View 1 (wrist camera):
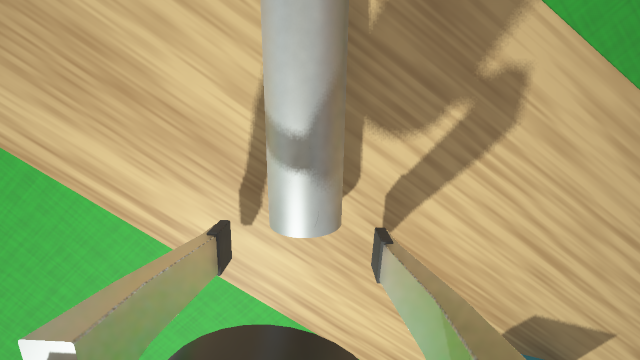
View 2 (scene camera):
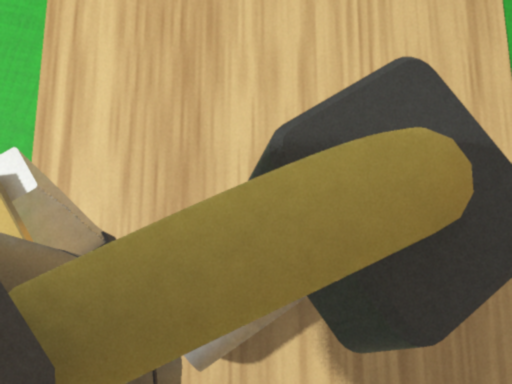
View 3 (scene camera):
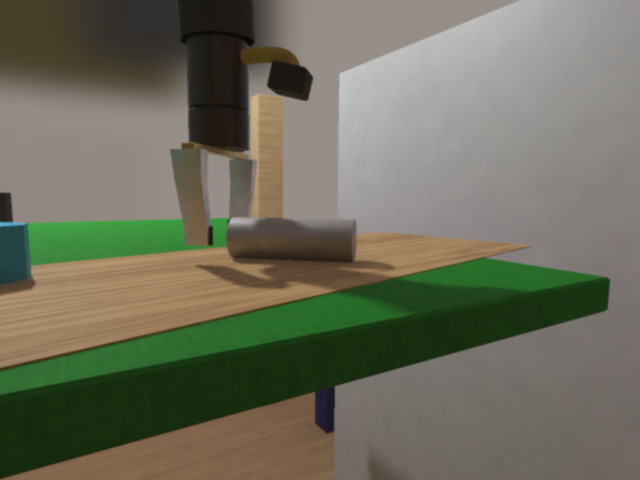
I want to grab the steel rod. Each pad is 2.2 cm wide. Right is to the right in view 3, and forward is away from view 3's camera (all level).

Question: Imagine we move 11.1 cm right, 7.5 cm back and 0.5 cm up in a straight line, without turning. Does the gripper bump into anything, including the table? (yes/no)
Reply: yes
